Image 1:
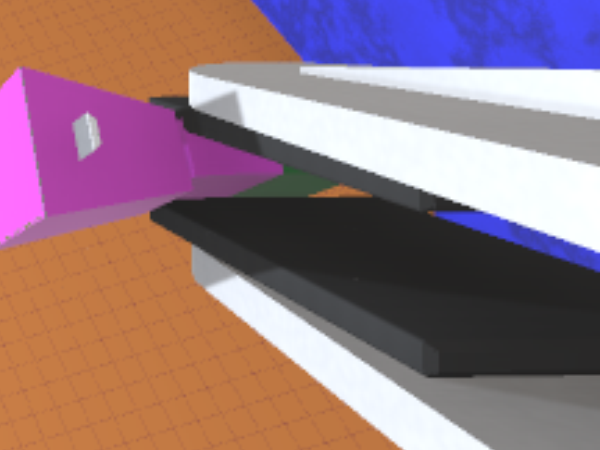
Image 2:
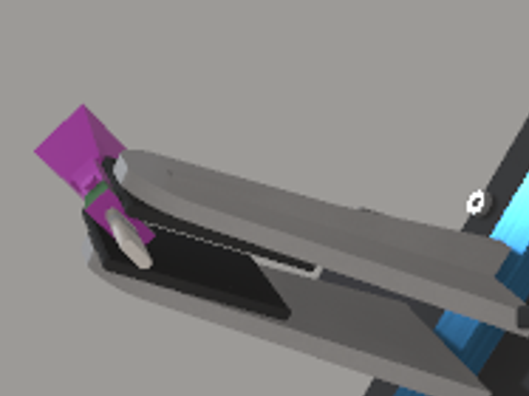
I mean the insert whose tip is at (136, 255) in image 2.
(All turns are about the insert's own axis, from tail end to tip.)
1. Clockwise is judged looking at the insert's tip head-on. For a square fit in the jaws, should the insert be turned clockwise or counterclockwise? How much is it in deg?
26° counterclockwise
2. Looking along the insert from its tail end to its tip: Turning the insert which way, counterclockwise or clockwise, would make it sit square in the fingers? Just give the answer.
clockwise
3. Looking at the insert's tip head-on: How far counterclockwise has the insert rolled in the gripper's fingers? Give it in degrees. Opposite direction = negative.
-26
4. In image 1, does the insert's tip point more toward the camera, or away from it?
away
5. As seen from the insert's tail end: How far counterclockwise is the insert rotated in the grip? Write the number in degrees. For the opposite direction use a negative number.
26
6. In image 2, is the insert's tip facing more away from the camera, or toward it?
toward
